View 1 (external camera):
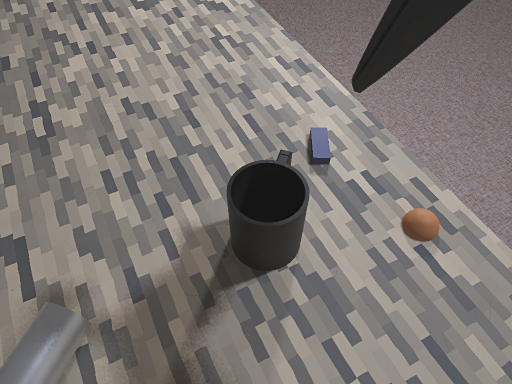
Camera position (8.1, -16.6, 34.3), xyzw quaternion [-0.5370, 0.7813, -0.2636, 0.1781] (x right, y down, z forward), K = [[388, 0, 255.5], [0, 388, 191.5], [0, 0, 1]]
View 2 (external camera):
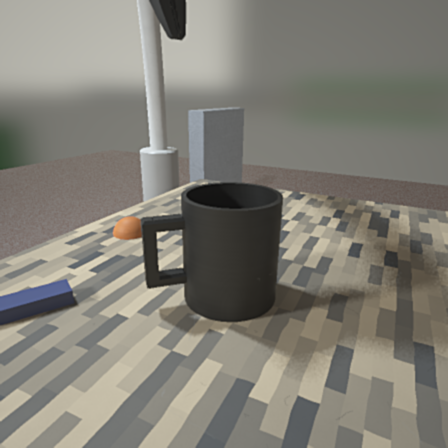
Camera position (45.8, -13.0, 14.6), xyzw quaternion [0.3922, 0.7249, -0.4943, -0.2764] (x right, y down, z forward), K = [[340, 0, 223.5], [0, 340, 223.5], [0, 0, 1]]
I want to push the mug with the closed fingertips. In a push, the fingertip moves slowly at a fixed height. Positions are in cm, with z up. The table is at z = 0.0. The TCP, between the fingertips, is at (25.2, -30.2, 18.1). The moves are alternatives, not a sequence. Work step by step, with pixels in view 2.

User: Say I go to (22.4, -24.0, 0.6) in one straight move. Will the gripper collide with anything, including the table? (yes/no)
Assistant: Path of the gripper's tip: (177, 38) to (262, 269)
Height above the table: 18.1 cm to 0.6 cm
After 10.7 cm, a finger hits the mug at (228, 182).
Answer: yes

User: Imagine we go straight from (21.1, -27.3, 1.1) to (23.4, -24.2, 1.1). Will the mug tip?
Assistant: Center of mass: (222, 254)
Path: (235, 249) to (255, 268)
The push is 1.1 cm up, and the edge of the base is 3.1 cm past the center of mass.
Tipping takes table friction over about 2.8, and most tables have less.
Answer: No

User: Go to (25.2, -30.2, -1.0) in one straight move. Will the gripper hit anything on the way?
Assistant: Path of the gripper's tip: (177, 38) to (185, 279)
Height above the table: 18.1 cm to -1.0 cm
After 18.1 cm, a finger hits the table at (184, 268).
Answer: Yes.
